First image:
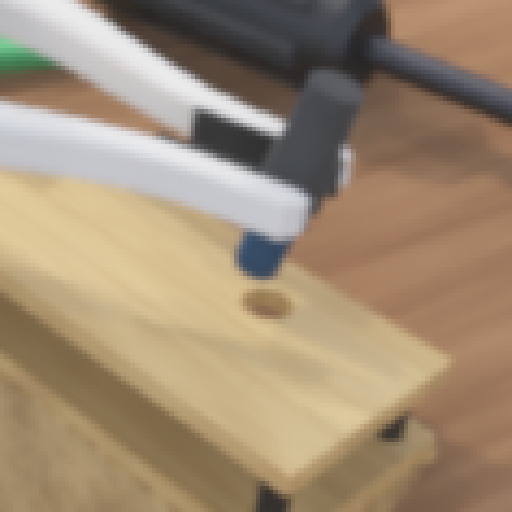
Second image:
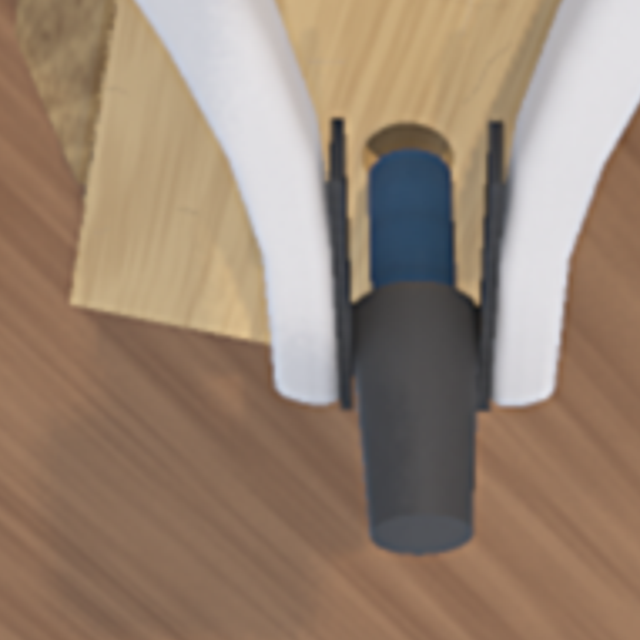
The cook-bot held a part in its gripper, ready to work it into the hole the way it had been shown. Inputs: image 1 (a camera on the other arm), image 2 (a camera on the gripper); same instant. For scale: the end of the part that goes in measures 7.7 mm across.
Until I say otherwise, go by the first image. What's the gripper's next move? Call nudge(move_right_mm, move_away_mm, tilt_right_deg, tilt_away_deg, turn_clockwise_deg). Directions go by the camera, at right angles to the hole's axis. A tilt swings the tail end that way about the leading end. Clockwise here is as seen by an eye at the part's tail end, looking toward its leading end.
nudge(3.2, -1.3, -12, 2, 0)
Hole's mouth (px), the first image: (267, 303)
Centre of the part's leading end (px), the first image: (255, 266)
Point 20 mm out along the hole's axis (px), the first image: (288, 194)
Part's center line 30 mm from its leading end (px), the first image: (325, 112)
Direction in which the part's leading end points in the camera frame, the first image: [-0.39, 0.85, 0.35]
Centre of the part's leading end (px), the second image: (409, 174)
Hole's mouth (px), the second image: (407, 158)
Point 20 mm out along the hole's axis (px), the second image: (406, 324)
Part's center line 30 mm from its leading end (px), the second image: (419, 482)
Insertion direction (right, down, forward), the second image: [-0.01, -0.89, 0.46]
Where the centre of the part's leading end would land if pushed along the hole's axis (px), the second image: (410, 129)
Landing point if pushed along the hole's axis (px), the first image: (249, 295)
